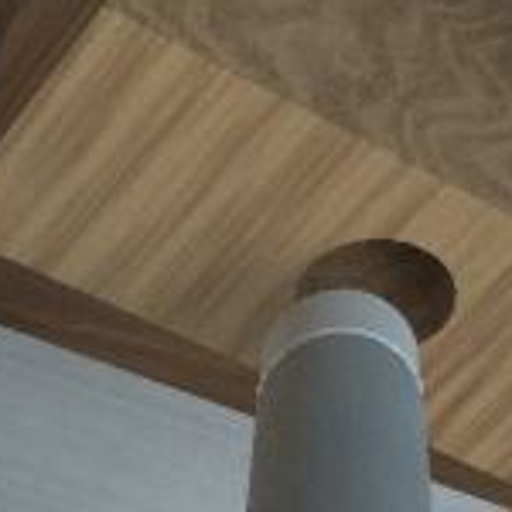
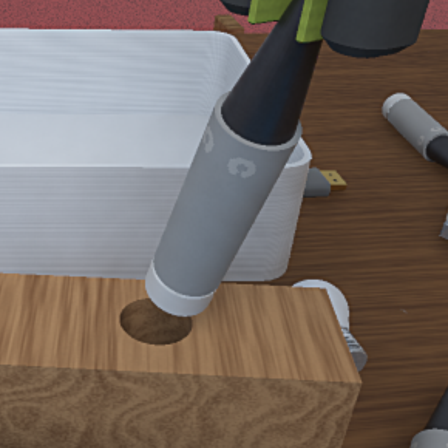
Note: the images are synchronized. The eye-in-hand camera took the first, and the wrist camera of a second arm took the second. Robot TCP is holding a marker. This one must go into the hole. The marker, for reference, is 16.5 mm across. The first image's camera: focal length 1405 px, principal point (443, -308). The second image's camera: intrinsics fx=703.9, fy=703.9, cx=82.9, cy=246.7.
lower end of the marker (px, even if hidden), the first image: (339, 358)
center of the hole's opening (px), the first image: (376, 298)
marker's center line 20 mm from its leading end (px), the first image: (339, 484)
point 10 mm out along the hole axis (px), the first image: (376, 375)
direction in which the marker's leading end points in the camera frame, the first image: [-0.07, -0.11, 0.99]
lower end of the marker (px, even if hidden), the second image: (177, 289)
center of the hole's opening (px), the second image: (155, 320)
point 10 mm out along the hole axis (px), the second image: (158, 288)
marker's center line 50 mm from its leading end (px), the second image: (249, 136)
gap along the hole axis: 10 mm
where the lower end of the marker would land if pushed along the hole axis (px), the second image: (173, 320)
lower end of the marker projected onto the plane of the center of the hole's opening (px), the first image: (341, 284)

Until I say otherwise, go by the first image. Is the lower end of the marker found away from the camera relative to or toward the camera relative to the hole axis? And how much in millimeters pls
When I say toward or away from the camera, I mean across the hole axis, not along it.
toward, 2 mm

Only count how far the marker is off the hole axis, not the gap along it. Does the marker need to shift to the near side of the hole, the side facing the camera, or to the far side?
far

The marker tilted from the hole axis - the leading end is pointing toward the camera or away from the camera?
away

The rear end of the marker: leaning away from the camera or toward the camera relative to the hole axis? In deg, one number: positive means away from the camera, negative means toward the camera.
-19

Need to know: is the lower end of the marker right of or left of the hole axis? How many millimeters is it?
left, 4 mm

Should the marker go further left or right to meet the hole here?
right

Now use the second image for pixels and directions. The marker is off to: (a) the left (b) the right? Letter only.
b

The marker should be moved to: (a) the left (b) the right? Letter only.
a

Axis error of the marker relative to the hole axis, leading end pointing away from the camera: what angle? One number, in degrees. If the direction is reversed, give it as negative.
+16
